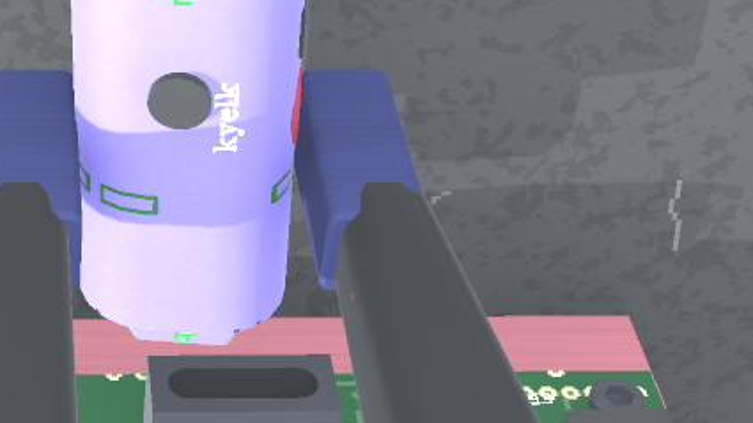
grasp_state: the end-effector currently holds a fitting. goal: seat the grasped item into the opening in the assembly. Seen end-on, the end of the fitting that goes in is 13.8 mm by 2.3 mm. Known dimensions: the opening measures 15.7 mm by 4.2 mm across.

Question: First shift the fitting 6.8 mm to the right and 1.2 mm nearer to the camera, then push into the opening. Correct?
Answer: Not yet. Swing the fitting's rear end 2° to the right, pivoting on its tip. Turn it 9° anticlockwise, as seen from its rear end. Then make that move, and slide it straight in.
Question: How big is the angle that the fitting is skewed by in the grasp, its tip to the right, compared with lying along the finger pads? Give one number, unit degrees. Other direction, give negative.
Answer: +3
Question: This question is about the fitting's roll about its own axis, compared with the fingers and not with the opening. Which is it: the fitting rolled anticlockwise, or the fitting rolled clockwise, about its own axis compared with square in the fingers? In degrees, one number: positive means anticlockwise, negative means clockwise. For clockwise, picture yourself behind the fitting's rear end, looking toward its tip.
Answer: -9
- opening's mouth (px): (243, 382)
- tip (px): (181, 336)
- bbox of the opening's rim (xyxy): [168, 367, 318, 398]
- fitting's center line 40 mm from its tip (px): (187, 22)
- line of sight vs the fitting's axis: 44°
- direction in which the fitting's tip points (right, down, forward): [0.05, 0.79, 0.61]
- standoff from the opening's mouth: 4.6 mm
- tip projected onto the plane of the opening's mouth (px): (179, 367)
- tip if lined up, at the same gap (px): (246, 352)
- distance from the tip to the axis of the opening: 6.9 mm
